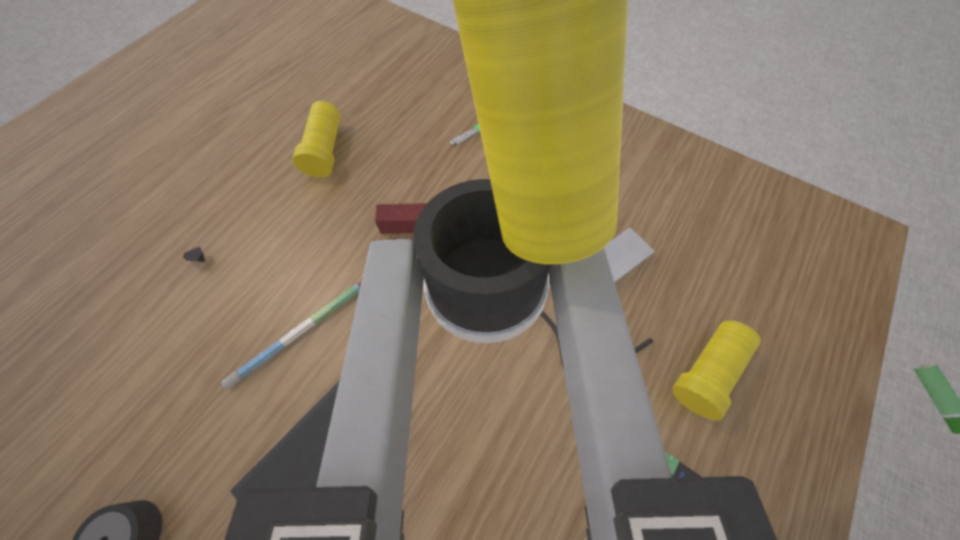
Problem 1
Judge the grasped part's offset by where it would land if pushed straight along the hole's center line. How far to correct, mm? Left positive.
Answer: 20.2 mm
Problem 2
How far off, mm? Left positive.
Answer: -20.2 mm
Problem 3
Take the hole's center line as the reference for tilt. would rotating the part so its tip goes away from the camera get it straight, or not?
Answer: yes
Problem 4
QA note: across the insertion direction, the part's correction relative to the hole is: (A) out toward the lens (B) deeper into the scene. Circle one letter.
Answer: B
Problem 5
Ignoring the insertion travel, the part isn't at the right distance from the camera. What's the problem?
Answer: It's too close to the camera.
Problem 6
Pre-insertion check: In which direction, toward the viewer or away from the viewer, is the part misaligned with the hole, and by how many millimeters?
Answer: Toward the viewer, 5.4 mm
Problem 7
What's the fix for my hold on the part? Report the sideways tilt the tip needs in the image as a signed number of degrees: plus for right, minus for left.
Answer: -12°
